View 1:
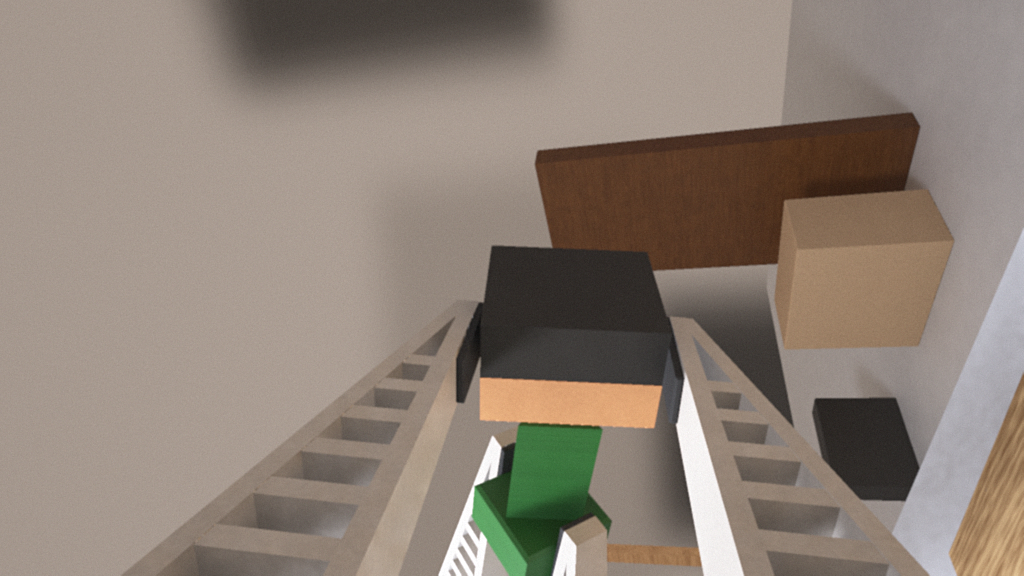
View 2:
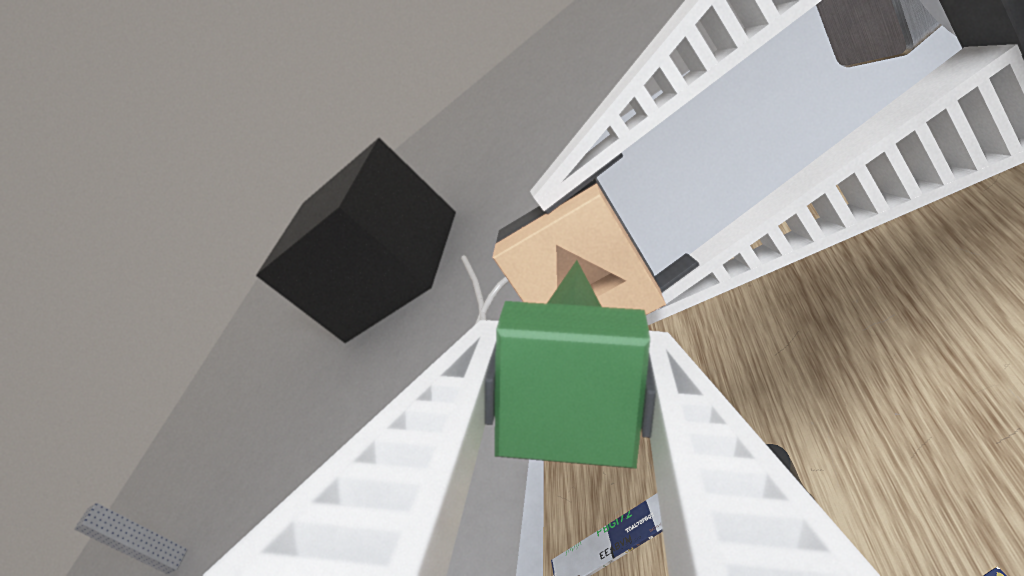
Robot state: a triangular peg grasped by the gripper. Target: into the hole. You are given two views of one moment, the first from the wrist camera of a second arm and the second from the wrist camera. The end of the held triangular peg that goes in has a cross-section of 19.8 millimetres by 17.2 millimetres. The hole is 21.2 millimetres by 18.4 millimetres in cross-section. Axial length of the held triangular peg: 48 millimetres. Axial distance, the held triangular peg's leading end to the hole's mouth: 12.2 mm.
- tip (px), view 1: (558, 410)
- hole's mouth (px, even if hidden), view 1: (564, 375)
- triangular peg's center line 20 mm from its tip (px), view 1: (548, 467)
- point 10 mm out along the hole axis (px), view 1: (561, 409)
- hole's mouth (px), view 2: (580, 281)
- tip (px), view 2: (574, 303)
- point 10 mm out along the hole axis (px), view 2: (581, 297)
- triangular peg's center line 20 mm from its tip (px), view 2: (572, 337)
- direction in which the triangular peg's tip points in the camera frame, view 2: [0.11, -0.35, 0.93]
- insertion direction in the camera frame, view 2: [0.05, -0.39, 0.92]
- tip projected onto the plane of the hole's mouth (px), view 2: (572, 284)
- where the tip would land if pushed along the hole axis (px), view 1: (562, 369)
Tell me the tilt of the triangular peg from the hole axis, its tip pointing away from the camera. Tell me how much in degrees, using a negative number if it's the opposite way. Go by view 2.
+3
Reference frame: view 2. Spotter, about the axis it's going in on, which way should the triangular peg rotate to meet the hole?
Counterclockwise
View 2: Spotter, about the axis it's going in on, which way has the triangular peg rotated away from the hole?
Clockwise
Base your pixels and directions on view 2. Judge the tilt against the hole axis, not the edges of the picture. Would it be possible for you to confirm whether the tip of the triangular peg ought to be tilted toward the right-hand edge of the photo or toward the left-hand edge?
It ought to be tilted toward the left-hand edge.
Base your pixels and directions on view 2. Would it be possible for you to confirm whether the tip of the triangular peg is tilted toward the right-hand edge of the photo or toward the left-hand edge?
It is tilted toward the right-hand edge.
